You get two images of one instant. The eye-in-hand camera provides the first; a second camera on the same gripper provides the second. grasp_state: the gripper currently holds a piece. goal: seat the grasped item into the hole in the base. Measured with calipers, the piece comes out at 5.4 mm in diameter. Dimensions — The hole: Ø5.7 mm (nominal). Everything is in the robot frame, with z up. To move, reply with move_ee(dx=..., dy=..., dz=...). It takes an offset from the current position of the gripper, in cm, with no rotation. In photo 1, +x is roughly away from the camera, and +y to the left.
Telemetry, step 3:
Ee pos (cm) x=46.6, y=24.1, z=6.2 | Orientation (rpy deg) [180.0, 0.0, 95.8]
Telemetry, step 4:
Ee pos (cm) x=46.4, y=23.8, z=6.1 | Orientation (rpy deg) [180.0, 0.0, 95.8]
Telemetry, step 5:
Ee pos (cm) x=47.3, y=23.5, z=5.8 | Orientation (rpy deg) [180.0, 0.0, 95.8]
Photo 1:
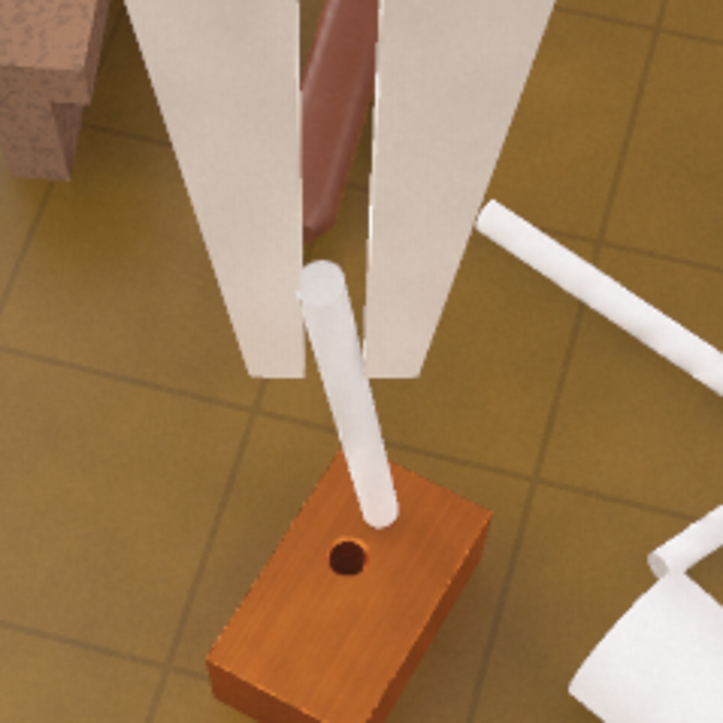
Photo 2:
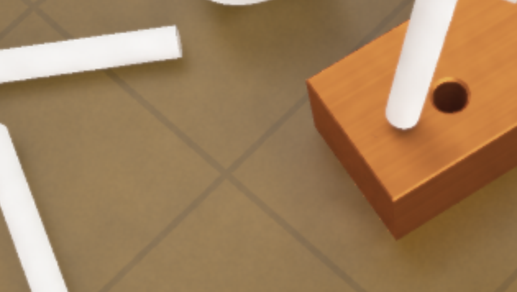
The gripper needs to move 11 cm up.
move_ee(dx=0.0, dy=0.0, dz=11.0)

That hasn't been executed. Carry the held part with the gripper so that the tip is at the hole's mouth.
move_ee(dx=-0.7, dy=0.4, dz=-0.1)
